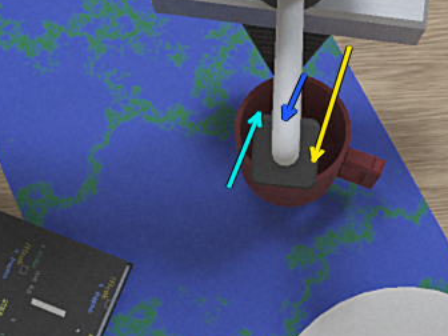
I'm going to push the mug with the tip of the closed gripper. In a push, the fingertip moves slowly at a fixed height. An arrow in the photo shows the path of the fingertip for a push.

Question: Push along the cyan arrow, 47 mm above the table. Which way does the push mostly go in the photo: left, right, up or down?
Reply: up

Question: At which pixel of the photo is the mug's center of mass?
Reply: (298, 149)

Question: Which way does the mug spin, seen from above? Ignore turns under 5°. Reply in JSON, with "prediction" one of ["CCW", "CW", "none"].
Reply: {"prediction": "CW"}
